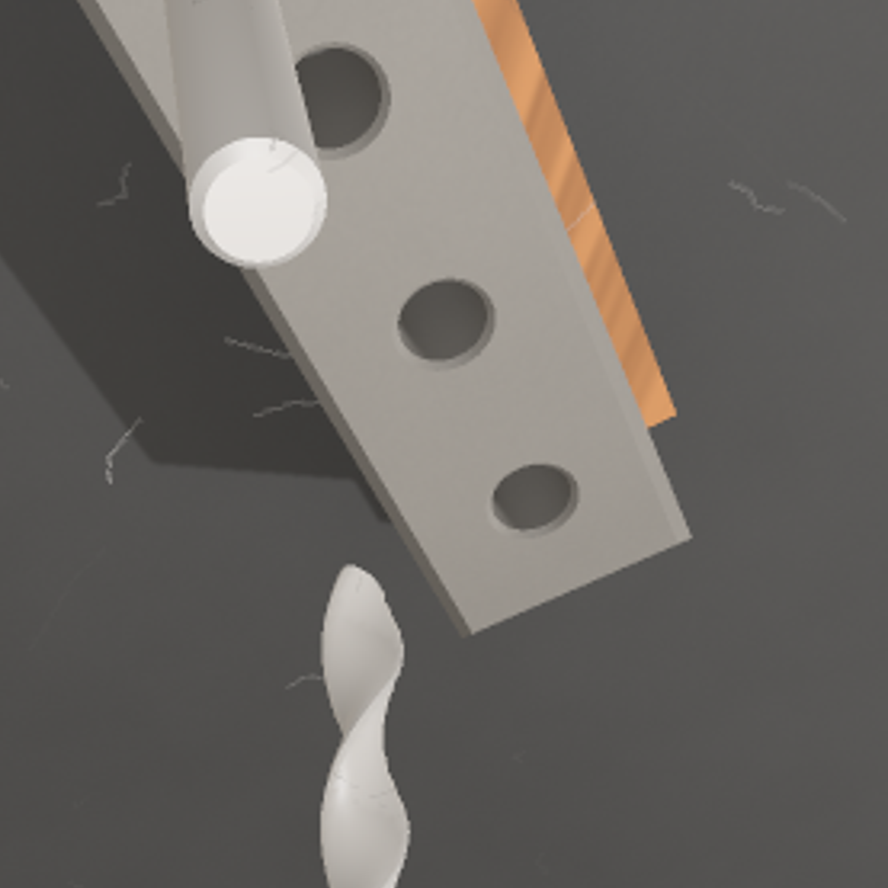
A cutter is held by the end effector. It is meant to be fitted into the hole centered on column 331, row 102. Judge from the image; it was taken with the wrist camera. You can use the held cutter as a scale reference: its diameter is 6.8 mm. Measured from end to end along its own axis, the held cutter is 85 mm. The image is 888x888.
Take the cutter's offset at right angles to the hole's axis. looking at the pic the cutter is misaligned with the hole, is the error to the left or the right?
to the left
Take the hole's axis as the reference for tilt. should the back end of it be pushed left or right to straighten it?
right
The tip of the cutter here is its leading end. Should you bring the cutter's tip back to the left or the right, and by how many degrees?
The left, 9°
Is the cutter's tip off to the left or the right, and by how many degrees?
The right, 9°
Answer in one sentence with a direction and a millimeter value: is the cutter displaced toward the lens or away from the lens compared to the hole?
It is displaced 24.0 mm away from the lens.
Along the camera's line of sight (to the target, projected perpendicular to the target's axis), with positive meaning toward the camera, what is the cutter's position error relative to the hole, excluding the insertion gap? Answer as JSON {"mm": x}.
{"mm": -24.0}
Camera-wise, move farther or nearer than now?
Nearer
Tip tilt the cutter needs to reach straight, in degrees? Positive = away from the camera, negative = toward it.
+9°
